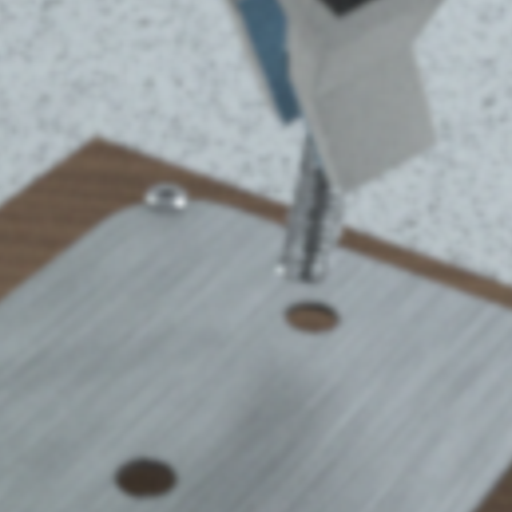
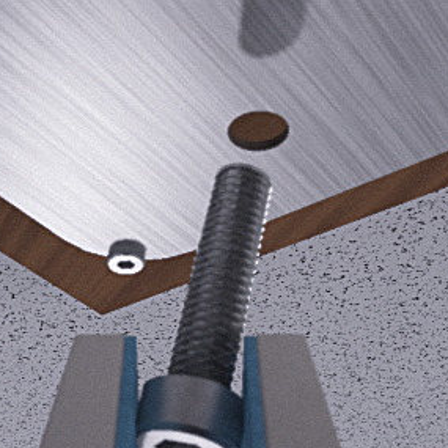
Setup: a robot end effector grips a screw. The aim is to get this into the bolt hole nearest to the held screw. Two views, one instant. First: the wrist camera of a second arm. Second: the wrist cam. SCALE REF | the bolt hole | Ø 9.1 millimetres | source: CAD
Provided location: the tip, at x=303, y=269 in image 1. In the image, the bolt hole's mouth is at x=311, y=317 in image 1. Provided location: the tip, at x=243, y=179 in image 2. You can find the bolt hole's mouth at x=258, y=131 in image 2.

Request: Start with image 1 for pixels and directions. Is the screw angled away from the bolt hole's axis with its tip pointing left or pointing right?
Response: left

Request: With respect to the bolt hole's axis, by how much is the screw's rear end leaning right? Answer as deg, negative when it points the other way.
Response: 6

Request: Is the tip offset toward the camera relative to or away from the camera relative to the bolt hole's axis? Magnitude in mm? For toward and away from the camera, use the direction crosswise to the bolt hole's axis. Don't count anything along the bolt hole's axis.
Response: toward, 4.1 mm

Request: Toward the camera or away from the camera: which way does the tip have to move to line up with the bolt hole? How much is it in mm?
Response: away, 4.1 mm

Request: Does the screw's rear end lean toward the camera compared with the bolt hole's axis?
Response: yes

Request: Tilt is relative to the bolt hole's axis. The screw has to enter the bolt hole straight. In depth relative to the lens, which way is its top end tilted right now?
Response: Toward the lens
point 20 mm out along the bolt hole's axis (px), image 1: x=320, y=210
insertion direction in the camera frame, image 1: [-0.09, 0.78, 0.63]
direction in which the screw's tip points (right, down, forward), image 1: [-0.19, 0.64, 0.74]
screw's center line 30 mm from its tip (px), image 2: x=199, y=380
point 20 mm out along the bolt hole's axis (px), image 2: x=264, y=245
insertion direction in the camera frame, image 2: [0.00, -0.81, 0.59]
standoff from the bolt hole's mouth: 11.7 mm
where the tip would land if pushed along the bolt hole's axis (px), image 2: x=240, y=115
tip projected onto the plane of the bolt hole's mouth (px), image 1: x=298, y=330

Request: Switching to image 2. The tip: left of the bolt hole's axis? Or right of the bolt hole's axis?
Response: left

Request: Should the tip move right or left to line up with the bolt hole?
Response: right
